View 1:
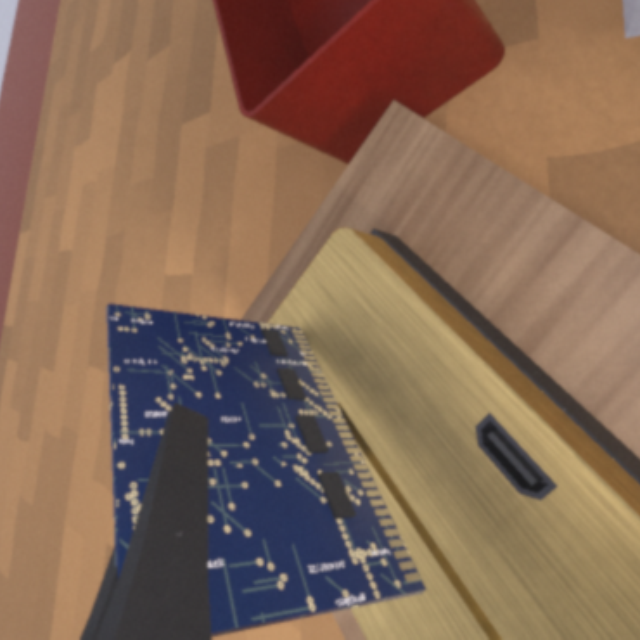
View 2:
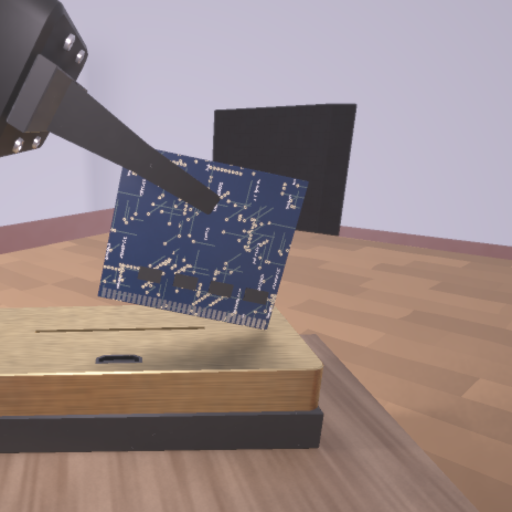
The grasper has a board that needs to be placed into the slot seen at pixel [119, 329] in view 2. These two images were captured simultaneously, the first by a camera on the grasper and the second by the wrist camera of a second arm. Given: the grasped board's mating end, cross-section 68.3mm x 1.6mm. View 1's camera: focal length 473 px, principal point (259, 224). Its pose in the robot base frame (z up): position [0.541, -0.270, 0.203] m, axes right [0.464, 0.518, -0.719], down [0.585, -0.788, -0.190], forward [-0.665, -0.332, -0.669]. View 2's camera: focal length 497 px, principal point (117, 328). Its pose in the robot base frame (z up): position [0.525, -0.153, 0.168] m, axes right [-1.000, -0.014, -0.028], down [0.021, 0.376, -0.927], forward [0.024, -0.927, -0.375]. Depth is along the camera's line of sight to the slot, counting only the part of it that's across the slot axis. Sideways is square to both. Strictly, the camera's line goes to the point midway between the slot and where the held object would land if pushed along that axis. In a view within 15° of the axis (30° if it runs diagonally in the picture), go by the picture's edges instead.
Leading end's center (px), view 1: (348, 430)
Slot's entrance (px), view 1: (424, 534)
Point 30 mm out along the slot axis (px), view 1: (344, 575)
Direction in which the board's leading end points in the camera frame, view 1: [0.87, 0.20, 0.45]
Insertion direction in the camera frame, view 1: [0.72, 0.19, 0.67]
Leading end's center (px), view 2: (182, 313)
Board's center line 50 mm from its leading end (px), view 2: (213, 183)
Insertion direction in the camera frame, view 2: [0.03, 0.93, 0.38]
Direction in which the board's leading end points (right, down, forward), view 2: [-0.20, 0.95, 0.24]
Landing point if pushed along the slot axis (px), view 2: (181, 331)
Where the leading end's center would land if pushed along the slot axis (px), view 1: (366, 427)
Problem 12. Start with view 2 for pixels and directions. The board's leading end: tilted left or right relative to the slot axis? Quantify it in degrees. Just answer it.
Left, 12.4°
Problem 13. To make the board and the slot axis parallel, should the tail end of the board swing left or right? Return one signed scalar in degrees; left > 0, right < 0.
+12.4
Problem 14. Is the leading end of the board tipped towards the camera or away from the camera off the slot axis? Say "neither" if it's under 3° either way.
Towards
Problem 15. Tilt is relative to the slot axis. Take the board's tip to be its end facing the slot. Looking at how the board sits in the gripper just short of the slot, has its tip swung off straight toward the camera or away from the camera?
Its tip has swung 8.8° toward the camera.
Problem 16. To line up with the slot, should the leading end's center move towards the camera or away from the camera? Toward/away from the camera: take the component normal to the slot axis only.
Away
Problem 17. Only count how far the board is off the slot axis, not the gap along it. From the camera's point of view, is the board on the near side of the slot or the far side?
The near side.
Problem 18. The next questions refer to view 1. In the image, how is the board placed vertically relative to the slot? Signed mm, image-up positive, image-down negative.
+24.8 mm
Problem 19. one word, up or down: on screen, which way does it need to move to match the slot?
down
